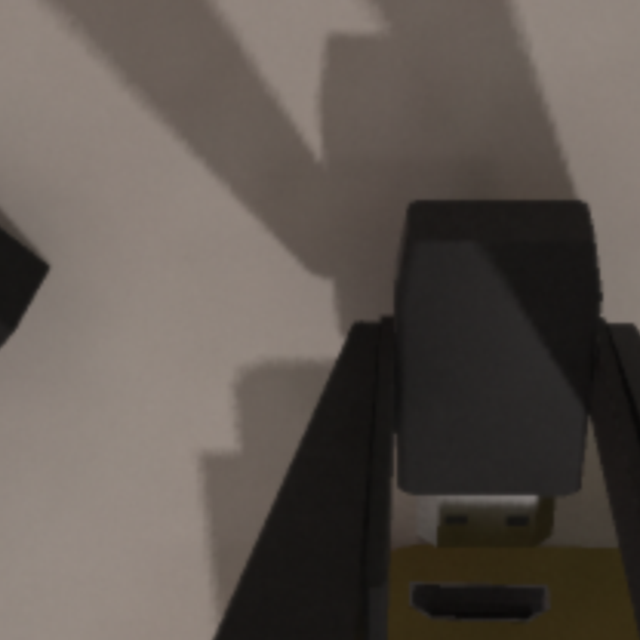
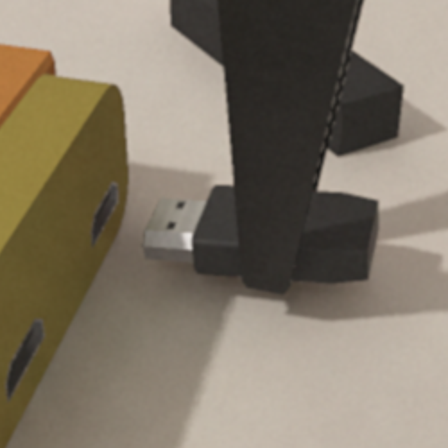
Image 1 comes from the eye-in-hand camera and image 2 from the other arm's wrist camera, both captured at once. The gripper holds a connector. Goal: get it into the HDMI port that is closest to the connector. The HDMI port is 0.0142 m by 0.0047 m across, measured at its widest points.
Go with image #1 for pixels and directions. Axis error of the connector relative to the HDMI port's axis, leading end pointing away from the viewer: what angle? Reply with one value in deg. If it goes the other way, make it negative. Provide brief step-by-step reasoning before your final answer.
If it were straight, the connector would be seen about 48° from end-on
It's seen about 43° from end-on
Its rear end leans 48 - 43 = 5° toward the viewer, so its leading end points away from the viewer
Answer: 5
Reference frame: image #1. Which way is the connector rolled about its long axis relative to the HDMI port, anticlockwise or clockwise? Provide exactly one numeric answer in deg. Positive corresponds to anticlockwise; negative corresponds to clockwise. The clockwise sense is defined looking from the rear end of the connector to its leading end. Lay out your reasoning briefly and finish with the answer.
Across its leading end, its midline runs from (417, 532) to (551, 533)
Matched to the HDMI port, that would run from (417, 531) to (551, 534)
So it's rolled about 1° anticlockwise
Answer: 1
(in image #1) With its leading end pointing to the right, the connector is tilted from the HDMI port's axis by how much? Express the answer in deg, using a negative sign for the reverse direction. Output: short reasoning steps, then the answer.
Leading end at (484, 533)
30 mm back along its center line: (495, 300)
If it were straight, that would be at (494, 283)
The difference has a component of 1.4 px to the right
At about 11.12 px/mm, that's 1.4 / 11.12 = 0.1 mm
Its rear end leans asin(0.1 / 30) = 0° that way
Answer: 0
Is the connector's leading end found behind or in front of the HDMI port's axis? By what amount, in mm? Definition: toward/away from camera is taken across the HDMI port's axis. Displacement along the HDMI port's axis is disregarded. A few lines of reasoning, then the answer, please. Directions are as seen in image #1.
Image #1: leading end at (484, 533), HDMI port at (479, 602)
Image #2: leading end at (153, 224), HDMI port at (104, 210)
Let g be the gap along the axis, d the offset away from image #1's camera, and s the offset to the right in image #1
s ≈ 0.2 mm
In image #1 it looks 7.0 mm out along the axis: 0.71 g + 0.7 d = 7.0
In image #2 it looks 1.1 mm across the axis (down is positive): 0.84 d + 0.54 s = 1.1
Solving: g = 8.7 mm, d = 1.2 mm
Answer: behind, 1.2 mm
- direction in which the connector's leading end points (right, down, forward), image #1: [0.02, 0.80, 0.59]
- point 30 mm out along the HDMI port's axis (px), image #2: (274, 235)
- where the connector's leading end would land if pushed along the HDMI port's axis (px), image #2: (104, 217)
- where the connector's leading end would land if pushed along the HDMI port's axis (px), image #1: (481, 594)
